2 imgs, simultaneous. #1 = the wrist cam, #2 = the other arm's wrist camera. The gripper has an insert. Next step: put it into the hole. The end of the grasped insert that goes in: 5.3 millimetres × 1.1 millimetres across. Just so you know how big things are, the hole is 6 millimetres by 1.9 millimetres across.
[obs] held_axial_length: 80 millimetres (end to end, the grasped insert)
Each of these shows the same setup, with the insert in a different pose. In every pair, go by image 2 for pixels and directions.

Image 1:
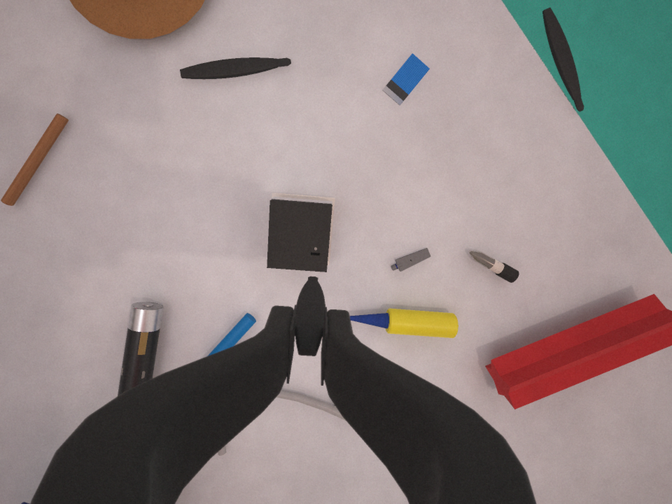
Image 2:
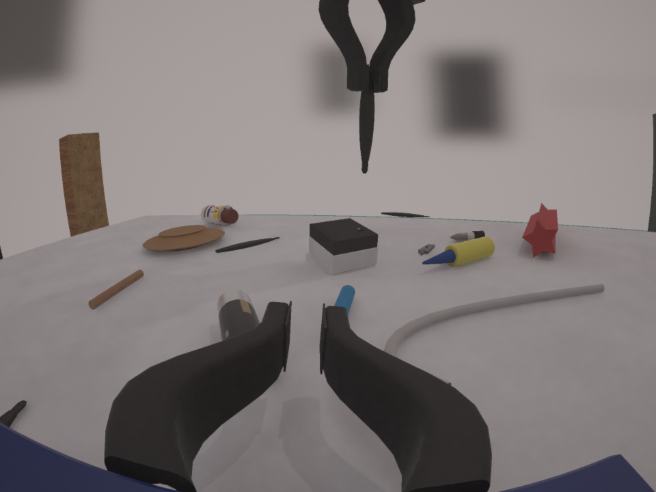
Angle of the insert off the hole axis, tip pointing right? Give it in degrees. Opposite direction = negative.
0
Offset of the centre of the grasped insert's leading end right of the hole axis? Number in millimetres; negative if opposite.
0
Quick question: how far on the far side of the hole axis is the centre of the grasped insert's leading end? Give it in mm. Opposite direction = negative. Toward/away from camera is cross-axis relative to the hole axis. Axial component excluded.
-1
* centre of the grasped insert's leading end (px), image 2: [364, 173]

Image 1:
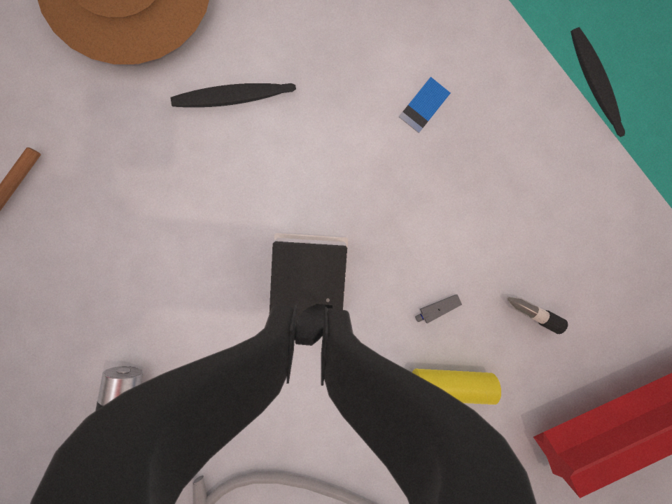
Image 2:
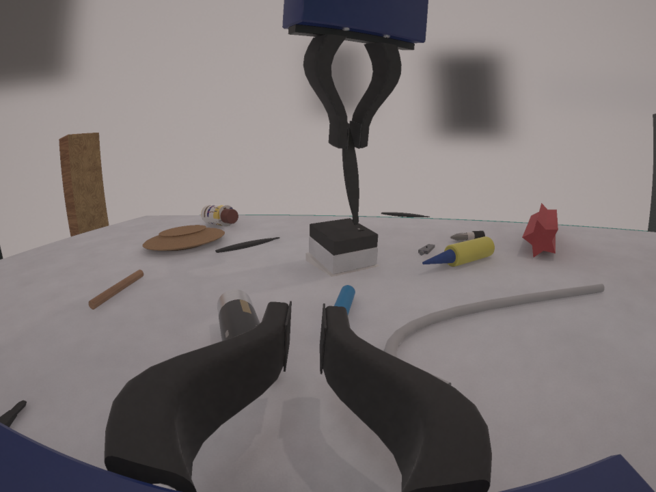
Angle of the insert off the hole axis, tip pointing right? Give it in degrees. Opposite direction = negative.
+8
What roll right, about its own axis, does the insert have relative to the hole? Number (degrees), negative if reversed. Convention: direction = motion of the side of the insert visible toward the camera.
-1
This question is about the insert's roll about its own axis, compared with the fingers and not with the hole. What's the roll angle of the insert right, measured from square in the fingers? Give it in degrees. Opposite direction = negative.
0
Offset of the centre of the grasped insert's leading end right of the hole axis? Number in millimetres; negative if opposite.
-4
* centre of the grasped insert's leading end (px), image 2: [356, 224]
